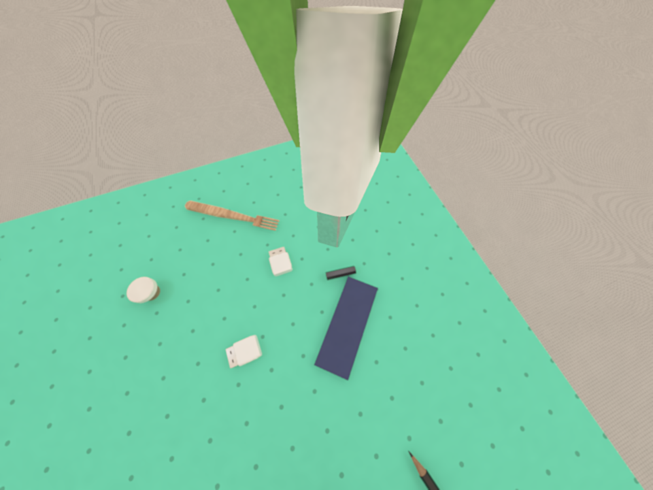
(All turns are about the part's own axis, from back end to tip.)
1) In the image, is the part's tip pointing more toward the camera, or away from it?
Away

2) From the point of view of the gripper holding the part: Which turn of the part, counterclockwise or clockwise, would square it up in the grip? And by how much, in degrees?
Counterclockwise, 16°
